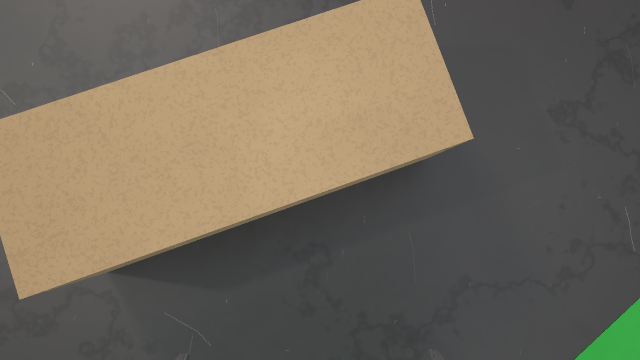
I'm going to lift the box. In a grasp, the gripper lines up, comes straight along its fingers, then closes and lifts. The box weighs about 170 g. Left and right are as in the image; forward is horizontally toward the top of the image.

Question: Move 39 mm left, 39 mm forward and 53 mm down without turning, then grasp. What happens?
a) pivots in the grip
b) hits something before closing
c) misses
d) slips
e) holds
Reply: b

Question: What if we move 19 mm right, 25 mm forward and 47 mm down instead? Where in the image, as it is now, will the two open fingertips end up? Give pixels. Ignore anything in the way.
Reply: (268, 254) and (436, 253)

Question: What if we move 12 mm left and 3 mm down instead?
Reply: (152, 353) and (386, 349)

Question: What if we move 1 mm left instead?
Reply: (186, 357) and (425, 353)

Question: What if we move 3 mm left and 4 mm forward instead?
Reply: (179, 342) and (417, 339)

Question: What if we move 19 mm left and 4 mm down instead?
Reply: (134, 351) and (366, 348)

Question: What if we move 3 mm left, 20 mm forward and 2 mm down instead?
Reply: (183, 289) and (414, 286)
